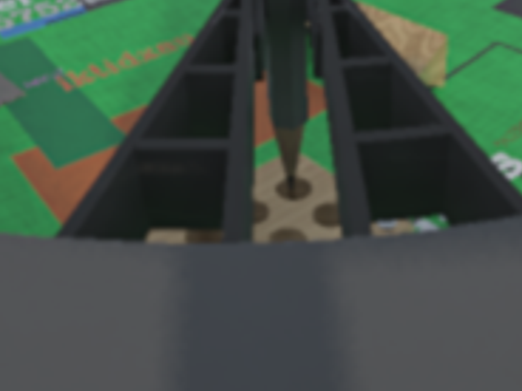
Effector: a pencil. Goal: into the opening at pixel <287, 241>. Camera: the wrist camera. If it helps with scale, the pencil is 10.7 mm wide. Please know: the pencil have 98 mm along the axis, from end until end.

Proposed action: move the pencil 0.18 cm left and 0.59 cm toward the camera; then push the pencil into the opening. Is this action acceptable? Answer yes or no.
Yes. It's already straight, so go ahead.
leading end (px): [291, 189]
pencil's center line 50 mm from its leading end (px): [285, 33]
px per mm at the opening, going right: 3.7
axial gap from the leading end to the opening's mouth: 1.49 cm
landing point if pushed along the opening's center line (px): [293, 226]
